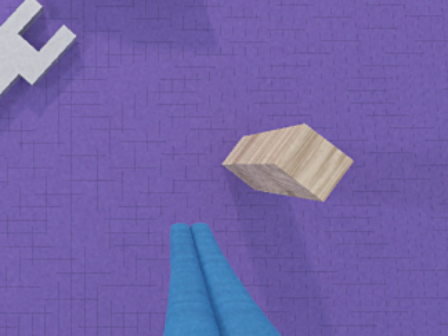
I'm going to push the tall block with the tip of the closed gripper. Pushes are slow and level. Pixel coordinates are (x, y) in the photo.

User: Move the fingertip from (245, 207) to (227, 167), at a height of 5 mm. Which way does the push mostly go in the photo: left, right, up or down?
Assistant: up

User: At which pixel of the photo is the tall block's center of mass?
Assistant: (275, 162)

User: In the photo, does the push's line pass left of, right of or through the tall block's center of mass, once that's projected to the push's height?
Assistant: Left of it

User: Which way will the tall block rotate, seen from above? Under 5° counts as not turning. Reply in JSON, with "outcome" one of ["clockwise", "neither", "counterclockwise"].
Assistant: {"outcome": "clockwise"}
